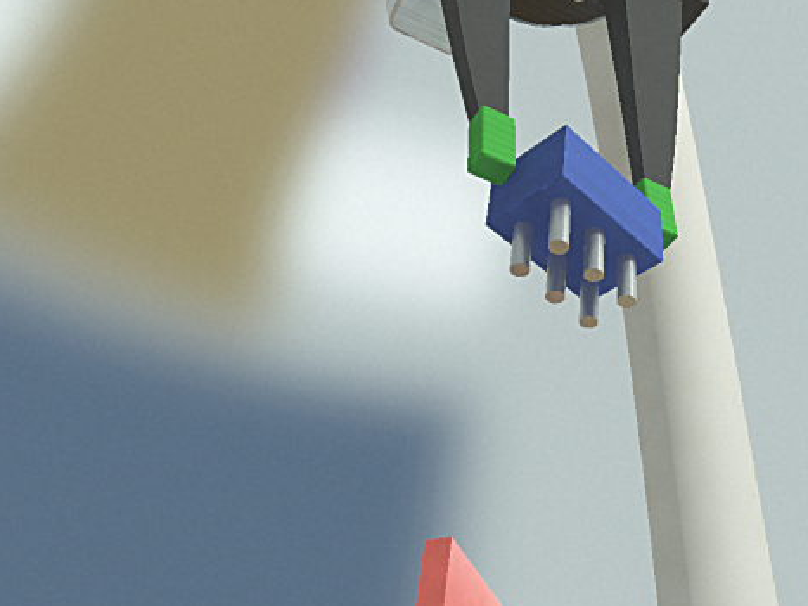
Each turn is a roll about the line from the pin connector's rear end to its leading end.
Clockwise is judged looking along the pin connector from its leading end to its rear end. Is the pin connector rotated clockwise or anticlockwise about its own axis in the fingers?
Clockwise
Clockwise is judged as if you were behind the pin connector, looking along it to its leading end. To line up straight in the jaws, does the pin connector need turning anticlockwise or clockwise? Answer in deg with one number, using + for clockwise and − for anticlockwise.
+16
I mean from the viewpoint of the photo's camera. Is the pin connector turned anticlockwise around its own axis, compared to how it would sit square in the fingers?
No
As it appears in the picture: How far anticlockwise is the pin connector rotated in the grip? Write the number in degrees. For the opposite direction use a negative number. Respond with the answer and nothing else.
-16
